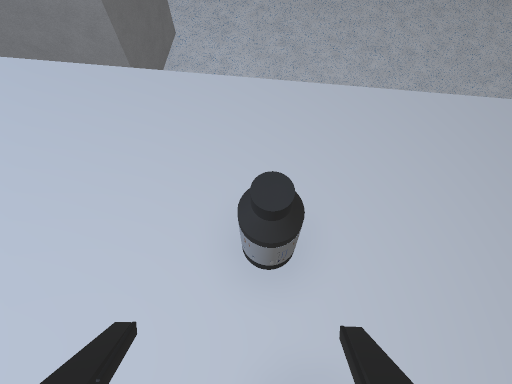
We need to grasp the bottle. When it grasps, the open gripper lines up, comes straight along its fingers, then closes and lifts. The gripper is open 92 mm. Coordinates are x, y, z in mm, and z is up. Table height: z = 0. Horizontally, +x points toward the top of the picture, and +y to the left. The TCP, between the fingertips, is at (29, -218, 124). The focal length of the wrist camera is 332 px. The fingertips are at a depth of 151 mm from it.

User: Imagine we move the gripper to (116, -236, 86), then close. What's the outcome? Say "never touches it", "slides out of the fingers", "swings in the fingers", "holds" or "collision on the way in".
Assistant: holds

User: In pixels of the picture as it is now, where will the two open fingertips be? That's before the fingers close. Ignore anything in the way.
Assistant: (203, 194) and (339, 195)

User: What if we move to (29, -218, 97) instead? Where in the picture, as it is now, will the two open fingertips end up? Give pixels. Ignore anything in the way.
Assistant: (153, 332) and (328, 335)
